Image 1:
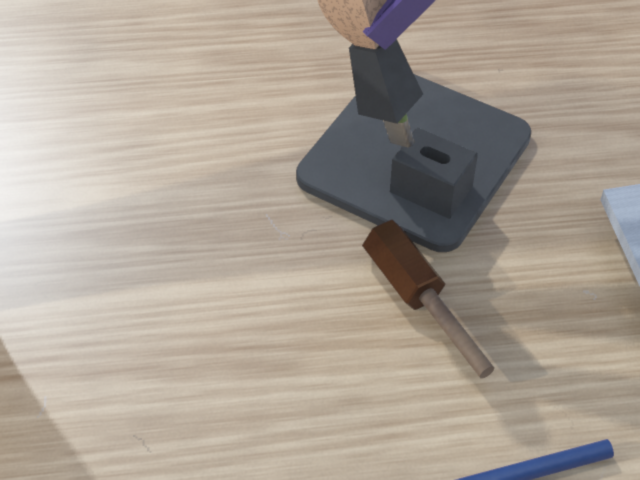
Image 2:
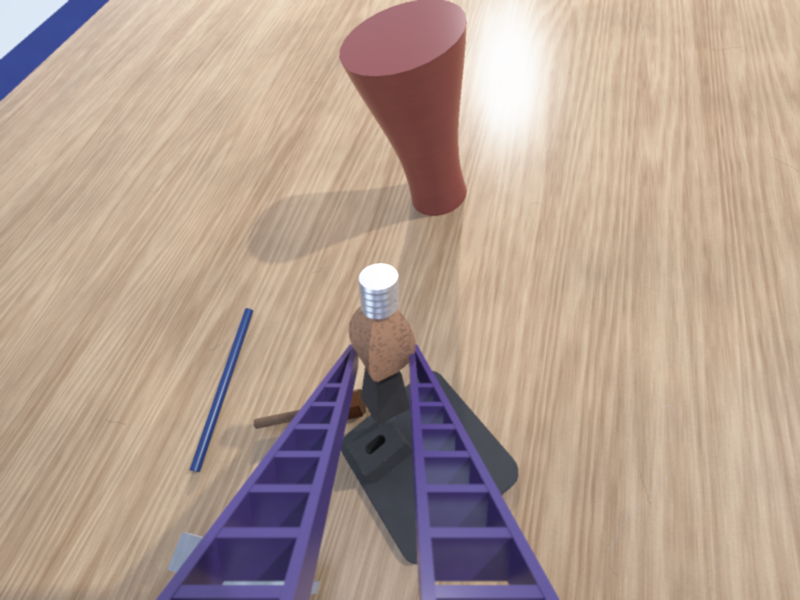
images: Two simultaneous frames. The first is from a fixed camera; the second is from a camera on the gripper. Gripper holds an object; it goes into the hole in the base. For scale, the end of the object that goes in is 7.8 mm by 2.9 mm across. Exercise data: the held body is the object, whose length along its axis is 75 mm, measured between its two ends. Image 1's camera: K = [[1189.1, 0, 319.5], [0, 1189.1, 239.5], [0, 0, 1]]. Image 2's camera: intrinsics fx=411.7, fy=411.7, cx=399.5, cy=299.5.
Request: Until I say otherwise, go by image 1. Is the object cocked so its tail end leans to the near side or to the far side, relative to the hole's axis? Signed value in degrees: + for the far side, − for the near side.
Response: 7

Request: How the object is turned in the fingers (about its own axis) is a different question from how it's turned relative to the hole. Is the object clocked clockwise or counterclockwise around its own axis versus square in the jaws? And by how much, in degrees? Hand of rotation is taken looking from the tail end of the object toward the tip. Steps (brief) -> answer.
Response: Across its tip, its midline runs from [390, 139] to [413, 145]
Square in the fingers, that would run from [396, 135] to [408, 149]
So it's rolled about 30° counterclockwise
Final answer: counterclockwise, 30 degrees

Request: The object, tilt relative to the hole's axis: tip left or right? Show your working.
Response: Tip at [402, 142]
30 mm back along its center line: [375, 53]
If it were straight, that would be at [408, 61]
The difference has a component of 34.6 px left
At about 3.92 px/mm, that's 34.6 / 3.92 = 8.8 mm
Its tail end leans asin(8.8 / 30) = 17° that way, so its tip points right
Final answer: right

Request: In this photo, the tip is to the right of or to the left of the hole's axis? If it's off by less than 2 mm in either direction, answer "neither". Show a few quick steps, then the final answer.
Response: Tip at [402, 142], hole at [435, 155]
Gap along the axis ≈ 3.5 mm
Pushed straight in, it lands at [401, 150]
Its miss has a component of 34.2 px left
Scale that way ≈ 3.64 px/mm
Offset = 34.2 / 3.64 = 9.4 mm
Final answer: left

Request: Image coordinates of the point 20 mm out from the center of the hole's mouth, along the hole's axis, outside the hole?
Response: [441, 103]

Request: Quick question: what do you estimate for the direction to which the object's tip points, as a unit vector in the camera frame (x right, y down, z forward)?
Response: [0.27, 0.71, 0.65]

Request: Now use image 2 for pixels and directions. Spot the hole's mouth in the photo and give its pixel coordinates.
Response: [375, 444]

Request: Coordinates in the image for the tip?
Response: [386, 419]

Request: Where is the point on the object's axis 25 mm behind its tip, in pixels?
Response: [384, 385]

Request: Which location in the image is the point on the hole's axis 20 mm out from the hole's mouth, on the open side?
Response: [357, 431]

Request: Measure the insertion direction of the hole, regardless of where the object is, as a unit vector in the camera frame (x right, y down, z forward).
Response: [0.25, 0.50, 0.83]

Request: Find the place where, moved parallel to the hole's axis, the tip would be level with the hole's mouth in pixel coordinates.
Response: [388, 422]

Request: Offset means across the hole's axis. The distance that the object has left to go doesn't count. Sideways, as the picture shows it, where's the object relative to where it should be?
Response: Too far right

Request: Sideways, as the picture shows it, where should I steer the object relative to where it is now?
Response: Further left
